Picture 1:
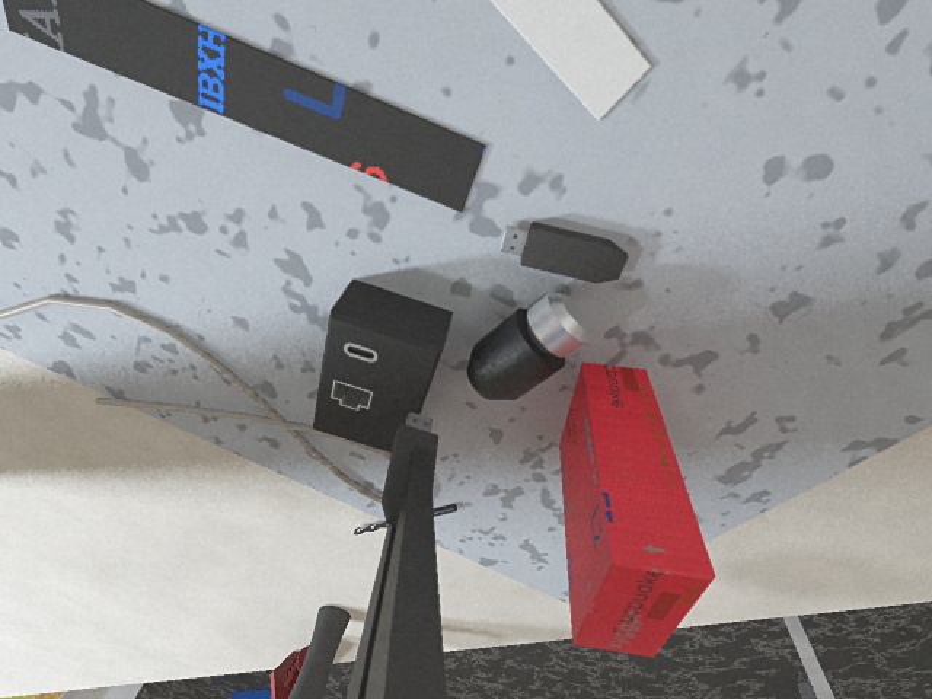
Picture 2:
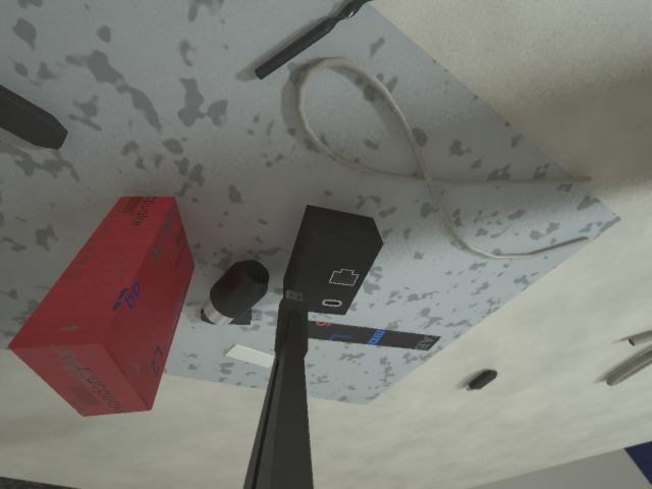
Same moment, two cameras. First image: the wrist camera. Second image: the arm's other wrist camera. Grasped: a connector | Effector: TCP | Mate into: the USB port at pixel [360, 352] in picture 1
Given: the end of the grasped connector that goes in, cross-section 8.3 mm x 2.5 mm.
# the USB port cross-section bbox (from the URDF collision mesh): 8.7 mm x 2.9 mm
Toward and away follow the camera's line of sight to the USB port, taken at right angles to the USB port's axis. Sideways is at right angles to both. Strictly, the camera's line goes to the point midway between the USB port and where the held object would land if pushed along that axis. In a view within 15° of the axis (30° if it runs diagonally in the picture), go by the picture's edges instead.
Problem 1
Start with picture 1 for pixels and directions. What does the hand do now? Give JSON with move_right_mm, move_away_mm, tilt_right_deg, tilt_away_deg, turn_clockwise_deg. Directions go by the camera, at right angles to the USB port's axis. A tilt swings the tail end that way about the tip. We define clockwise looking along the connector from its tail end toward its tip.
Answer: {"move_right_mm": -24.8, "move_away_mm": -10.4, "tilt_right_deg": -5, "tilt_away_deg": -2, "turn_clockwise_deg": -6}
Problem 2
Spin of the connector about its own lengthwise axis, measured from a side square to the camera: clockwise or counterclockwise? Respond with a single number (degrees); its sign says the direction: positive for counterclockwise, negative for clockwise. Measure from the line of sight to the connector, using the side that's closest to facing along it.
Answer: -13
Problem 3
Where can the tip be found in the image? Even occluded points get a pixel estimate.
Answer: (420, 417)
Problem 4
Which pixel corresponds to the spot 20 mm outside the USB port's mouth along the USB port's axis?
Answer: (338, 394)
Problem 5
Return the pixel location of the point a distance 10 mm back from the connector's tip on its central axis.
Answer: (416, 441)
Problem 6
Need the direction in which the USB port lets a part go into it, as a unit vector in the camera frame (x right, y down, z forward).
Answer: [0.12, -0.58, 0.81]
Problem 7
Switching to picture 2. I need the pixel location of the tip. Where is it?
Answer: (294, 293)
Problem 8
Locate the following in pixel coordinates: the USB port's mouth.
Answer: (332, 302)
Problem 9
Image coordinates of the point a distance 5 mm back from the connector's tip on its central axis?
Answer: (293, 300)
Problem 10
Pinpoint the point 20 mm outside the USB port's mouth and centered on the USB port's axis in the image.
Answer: (337, 335)
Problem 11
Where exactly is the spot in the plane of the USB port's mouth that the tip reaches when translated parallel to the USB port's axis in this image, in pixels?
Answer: (293, 282)
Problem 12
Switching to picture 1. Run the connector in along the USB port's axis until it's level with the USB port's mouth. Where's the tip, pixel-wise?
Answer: (424, 402)
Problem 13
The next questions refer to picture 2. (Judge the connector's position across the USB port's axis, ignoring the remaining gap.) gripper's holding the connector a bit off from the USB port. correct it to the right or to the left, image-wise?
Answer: to the right
